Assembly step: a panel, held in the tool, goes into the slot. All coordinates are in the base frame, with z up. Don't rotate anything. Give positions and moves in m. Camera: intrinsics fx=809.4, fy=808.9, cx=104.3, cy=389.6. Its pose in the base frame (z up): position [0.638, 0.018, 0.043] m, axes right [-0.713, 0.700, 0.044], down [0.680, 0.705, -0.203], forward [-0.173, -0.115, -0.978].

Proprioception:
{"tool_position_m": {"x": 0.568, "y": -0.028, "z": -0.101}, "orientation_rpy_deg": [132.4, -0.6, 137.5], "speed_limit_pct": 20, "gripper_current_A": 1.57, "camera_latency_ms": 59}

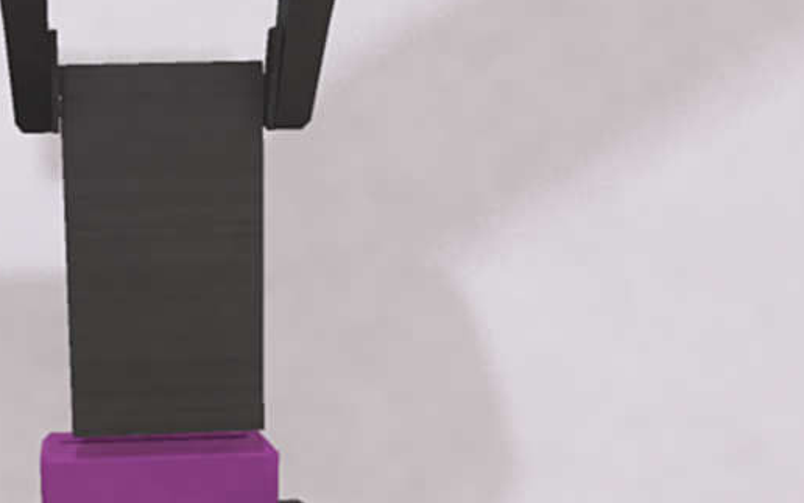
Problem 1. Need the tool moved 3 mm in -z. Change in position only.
{"x": 0.000, "y": 0.000, "z": -0.003}
